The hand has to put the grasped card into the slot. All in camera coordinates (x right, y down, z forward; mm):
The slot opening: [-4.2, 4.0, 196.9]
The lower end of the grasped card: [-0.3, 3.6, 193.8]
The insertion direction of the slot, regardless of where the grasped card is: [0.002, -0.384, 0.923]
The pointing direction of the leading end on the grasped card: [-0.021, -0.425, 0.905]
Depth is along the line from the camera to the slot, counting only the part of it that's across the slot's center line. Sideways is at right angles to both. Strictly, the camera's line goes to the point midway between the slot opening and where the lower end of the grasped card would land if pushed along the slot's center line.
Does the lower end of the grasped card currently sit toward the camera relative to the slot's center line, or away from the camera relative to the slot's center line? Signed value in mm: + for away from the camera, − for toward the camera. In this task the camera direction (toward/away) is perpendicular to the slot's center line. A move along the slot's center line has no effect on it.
-1.7
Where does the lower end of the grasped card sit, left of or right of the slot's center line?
right
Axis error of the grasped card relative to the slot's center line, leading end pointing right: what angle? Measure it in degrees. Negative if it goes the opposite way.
-1
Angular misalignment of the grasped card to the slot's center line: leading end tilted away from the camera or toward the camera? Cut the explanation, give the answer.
toward
